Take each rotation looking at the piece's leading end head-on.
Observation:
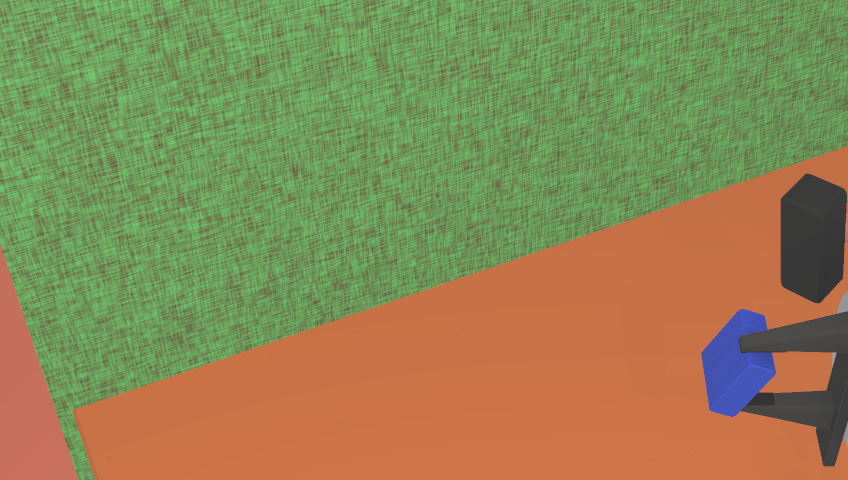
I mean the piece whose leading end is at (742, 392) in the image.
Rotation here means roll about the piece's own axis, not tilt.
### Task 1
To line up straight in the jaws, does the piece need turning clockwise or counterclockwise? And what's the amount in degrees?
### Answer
counterclockwise, 24.6 deg
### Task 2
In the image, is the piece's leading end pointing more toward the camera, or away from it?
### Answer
toward
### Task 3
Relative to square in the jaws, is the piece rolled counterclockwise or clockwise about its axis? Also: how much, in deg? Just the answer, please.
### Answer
clockwise, 24.6 deg
